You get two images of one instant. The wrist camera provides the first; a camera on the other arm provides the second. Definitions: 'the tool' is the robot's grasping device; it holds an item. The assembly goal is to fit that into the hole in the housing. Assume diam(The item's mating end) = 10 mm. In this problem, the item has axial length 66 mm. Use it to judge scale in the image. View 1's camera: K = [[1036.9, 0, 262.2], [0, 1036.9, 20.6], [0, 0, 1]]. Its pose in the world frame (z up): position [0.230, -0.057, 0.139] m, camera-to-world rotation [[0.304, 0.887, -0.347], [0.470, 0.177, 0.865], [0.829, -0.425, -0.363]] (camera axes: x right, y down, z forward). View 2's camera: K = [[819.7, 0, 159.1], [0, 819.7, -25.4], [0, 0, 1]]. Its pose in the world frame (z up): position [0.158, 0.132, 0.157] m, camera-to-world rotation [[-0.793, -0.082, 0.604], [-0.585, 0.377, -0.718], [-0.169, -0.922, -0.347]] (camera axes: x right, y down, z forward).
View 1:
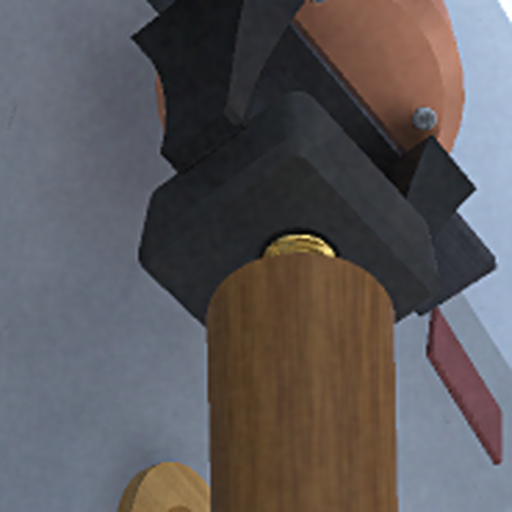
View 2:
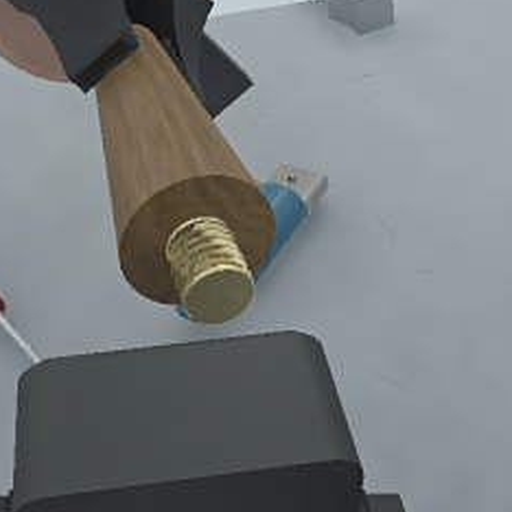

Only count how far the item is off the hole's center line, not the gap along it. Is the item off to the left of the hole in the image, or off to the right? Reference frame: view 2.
It's off to the right.

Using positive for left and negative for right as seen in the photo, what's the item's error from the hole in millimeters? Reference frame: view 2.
-7 mm

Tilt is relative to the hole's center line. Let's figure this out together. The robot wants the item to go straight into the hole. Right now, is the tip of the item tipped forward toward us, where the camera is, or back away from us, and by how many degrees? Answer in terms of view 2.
Forward toward us, 4 degrees.

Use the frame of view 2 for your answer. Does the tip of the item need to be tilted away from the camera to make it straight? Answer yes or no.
yes

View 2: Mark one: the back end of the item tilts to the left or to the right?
left

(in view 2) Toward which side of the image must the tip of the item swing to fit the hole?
Left

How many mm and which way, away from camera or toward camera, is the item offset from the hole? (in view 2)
5 mm toward the camera.

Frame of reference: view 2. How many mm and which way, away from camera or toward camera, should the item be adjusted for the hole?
5 mm away from the camera.
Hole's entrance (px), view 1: [297, 265]
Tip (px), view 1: [298, 261]
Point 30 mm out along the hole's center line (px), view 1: [300, 420]
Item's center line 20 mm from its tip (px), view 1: [301, 386]
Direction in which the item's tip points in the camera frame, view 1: [0.01, -0.51, 0.86]
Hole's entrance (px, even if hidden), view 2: [181, 408]
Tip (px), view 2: [219, 297]
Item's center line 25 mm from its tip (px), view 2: [173, 179]
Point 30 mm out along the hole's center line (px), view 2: [154, 222]
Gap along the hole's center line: 11 mm
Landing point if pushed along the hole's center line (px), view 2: [236, 373]
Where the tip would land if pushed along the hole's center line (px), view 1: [297, 214]

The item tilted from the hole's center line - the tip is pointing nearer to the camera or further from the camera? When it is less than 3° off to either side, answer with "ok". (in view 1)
Nearer

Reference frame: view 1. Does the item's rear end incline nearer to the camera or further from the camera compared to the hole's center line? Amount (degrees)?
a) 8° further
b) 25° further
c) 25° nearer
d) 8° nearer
a
